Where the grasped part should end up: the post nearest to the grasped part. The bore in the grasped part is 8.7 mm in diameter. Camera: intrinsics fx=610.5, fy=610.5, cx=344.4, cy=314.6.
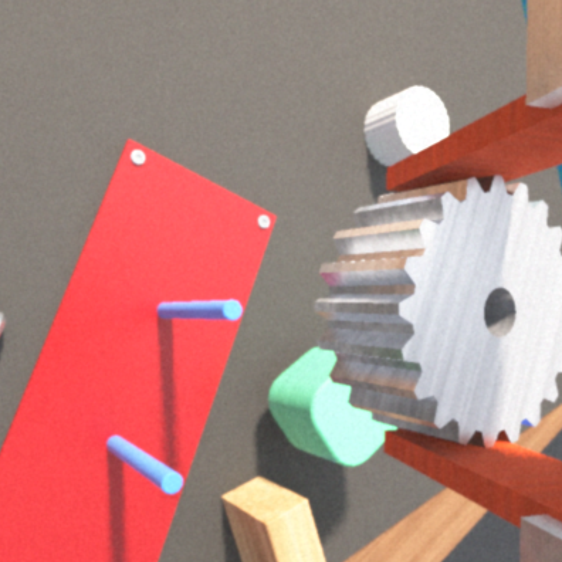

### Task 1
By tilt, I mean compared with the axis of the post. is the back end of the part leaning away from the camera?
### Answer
yes
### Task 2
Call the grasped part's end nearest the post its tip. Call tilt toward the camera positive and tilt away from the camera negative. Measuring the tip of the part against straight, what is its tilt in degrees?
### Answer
+2°
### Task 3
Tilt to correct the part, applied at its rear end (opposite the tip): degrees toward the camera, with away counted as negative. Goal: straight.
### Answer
2°
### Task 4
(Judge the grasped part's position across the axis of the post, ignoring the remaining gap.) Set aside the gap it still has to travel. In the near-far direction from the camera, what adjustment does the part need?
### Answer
Move it farther from the camera.
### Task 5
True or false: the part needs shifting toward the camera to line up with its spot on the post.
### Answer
False
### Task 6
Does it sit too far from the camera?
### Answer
No.
